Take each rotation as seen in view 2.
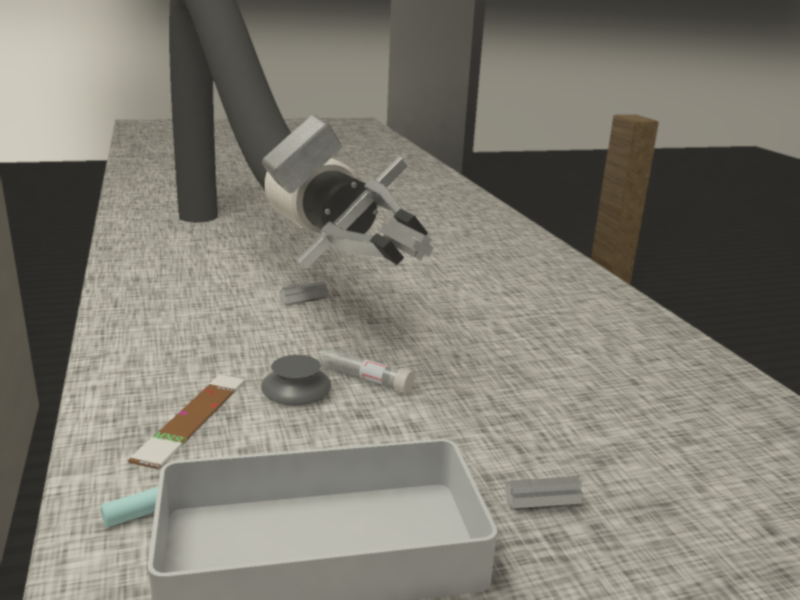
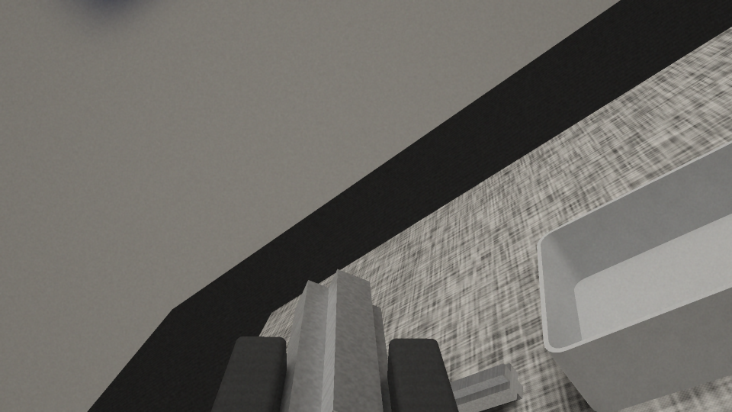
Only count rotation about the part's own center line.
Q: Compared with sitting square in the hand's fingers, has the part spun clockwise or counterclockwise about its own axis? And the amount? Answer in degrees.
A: 22° clockwise
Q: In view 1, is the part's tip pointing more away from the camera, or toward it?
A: toward
